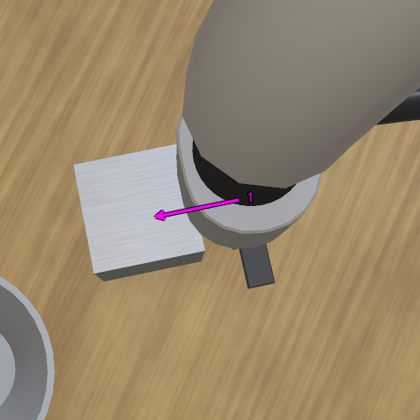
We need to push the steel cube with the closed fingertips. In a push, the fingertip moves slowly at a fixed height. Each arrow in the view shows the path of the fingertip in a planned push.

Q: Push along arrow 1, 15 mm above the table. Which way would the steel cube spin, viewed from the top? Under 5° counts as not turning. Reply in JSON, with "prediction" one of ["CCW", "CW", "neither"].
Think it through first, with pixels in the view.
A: The push goes from (237, 200) to (156, 216).
In the view, it goes mostly left.
The center of mass is at (141, 215). Projected to the push's height, it's at (142, 219).
The push's line passes through the center of mass.
Pushing left, through the center of mass, slides it with almost no turn.
Answer: {"prediction": "neither"}
